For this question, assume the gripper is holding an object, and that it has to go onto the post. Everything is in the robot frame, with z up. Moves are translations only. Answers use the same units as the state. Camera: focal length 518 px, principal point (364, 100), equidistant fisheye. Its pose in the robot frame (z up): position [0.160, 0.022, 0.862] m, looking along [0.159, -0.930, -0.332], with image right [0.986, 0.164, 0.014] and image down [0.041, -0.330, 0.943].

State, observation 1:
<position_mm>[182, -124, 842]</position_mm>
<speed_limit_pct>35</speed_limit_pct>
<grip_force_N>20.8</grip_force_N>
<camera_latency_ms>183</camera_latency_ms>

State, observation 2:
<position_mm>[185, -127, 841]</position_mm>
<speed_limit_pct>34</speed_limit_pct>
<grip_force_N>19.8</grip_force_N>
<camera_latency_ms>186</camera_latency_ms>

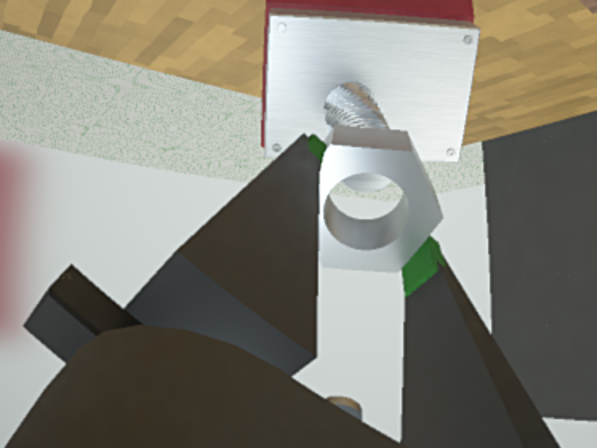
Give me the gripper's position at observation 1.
[182, -124, 842]
